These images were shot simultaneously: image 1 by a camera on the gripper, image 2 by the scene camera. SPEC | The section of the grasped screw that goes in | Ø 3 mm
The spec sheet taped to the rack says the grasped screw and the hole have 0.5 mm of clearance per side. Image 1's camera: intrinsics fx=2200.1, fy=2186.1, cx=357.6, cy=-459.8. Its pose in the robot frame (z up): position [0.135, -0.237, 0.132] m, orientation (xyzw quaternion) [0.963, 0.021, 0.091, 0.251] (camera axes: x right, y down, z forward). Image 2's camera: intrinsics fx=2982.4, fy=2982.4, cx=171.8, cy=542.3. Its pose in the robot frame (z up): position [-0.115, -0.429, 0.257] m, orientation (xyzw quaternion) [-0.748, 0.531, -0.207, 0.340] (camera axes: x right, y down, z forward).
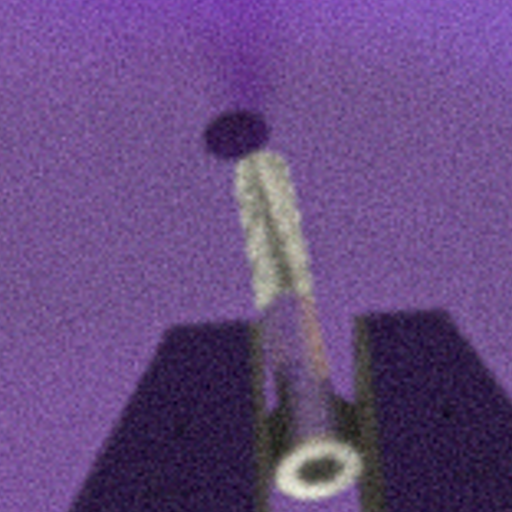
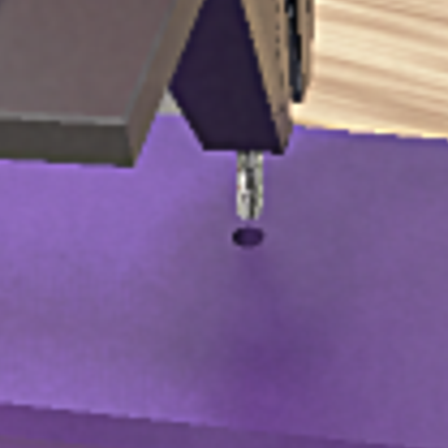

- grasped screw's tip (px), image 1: (260, 170)
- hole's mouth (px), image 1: (236, 135)
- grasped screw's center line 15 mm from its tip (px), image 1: (304, 393)
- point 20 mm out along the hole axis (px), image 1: (283, 425)
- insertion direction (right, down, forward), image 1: [-0.16, -0.49, 0.86]
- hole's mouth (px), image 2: (248, 237)
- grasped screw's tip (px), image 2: (249, 212)
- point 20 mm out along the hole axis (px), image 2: (242, 98)
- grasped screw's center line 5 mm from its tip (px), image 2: (249, 178)
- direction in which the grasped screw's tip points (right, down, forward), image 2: [0.01, 0.74, 0.68]
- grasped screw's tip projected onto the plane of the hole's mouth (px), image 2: (250, 231)
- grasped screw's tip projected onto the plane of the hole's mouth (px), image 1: (254, 133)
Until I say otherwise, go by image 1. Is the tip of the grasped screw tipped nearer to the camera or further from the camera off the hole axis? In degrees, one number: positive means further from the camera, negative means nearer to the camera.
-2
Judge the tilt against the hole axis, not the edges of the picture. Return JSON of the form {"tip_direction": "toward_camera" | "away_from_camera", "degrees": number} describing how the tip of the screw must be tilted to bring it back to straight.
{"tip_direction": "away_from_camera", "degrees": 2}
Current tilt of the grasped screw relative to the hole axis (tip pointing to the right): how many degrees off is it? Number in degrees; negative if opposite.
-1
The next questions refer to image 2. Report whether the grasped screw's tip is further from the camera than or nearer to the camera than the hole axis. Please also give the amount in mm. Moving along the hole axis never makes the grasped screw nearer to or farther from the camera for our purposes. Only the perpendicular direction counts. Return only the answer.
further, 1.0 mm
